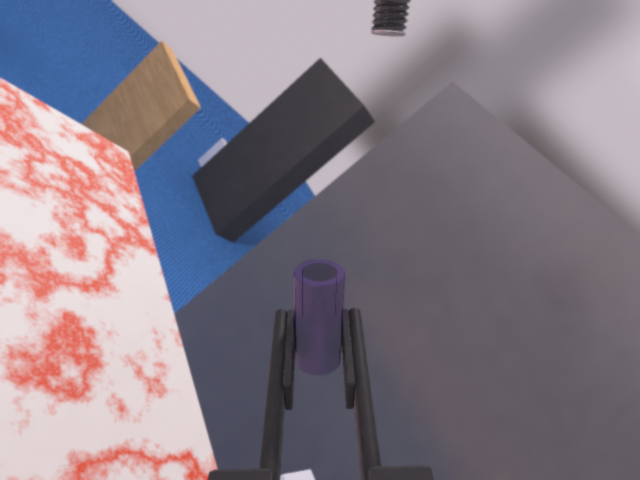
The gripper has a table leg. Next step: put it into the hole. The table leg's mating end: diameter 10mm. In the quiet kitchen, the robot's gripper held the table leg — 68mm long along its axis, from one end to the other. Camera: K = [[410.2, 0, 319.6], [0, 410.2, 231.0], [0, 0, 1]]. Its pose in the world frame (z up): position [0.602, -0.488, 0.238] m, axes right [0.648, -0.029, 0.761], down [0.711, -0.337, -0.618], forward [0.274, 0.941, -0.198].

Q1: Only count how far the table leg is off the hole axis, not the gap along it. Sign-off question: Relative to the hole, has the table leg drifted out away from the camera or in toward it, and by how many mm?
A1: Out away from the camera, 12 mm
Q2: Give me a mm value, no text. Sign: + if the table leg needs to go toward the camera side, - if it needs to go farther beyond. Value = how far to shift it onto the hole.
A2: 12
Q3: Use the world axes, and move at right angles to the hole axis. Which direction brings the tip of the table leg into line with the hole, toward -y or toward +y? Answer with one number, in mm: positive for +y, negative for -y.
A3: -10
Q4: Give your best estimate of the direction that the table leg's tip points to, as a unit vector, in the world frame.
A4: [0.71, 0.02, -0.70]
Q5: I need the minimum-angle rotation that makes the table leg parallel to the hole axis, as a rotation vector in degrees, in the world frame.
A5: [3, -3, 3]
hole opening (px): (319, 271)
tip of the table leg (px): (388, 34)
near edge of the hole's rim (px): (317, 281)
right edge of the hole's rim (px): (337, 272)
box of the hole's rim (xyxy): [301, 262, 337, 281]
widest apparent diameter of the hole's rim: 35 px
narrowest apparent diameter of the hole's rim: 18 px
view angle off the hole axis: 59°
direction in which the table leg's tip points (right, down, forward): [-0.07, 0.93, 0.36]
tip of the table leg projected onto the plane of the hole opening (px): (370, 257)
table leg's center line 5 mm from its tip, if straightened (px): (389, 13)
